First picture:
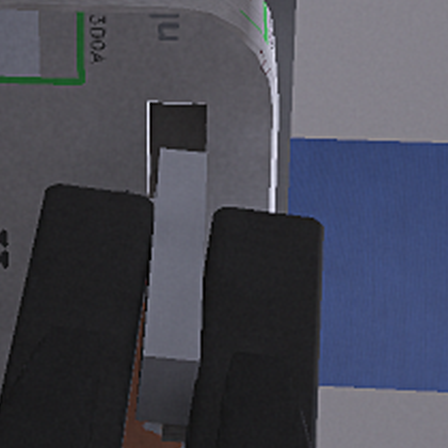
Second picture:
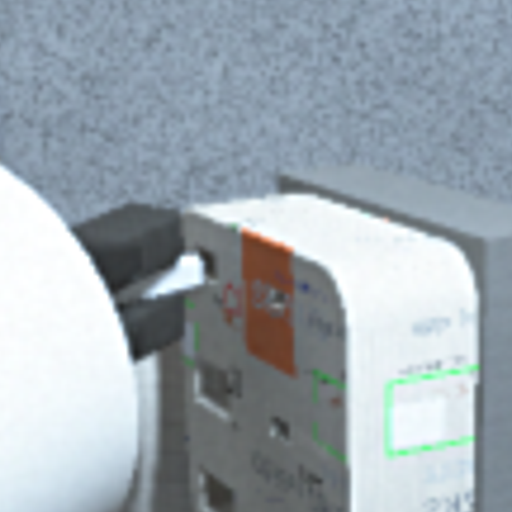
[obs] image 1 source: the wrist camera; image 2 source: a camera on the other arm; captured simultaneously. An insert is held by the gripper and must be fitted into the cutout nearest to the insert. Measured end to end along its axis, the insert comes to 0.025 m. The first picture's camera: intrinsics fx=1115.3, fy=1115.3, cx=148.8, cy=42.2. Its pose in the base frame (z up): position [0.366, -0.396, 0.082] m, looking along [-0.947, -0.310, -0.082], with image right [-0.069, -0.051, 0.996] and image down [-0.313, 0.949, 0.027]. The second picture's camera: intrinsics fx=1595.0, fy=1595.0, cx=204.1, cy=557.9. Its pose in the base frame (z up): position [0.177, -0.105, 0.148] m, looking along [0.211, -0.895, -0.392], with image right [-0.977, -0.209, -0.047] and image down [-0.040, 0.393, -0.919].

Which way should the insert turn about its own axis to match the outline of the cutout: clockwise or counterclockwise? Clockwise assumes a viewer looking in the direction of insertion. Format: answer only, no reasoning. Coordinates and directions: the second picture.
counterclockwise
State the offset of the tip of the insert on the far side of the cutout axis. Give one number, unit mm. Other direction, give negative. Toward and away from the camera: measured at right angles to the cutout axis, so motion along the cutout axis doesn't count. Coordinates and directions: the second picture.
-1.5
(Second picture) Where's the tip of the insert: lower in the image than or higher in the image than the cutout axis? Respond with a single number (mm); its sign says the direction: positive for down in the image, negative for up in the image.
-0.3
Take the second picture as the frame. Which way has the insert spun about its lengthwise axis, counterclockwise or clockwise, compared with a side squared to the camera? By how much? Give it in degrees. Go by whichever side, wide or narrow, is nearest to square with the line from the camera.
Unclear from this view: probably between 40 degrees clockwise and 6 degrees counterclockwise. I'd look again from closer, or from another side.
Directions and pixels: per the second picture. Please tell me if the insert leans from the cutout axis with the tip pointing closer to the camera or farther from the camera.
farther
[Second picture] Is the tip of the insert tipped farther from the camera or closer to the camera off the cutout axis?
farther
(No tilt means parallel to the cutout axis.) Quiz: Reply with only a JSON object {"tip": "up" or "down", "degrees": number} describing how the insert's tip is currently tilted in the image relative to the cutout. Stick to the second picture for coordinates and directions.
{"tip": "up", "degrees": 4}
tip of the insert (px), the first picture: (179, 183)
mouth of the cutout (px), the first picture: (176, 151)
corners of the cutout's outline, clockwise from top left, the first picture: (148, 102), (205, 104), (203, 198), (148, 196)
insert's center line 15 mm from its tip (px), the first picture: (172, 300)
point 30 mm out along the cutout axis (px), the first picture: (153, 291)
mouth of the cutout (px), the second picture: (205, 264)
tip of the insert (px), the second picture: (184, 266)
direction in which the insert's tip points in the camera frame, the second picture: [0.71, -0.29, 0.64]
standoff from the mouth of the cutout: 5.4 mm
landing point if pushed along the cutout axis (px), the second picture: (208, 263)
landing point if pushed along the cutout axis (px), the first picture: (182, 163)
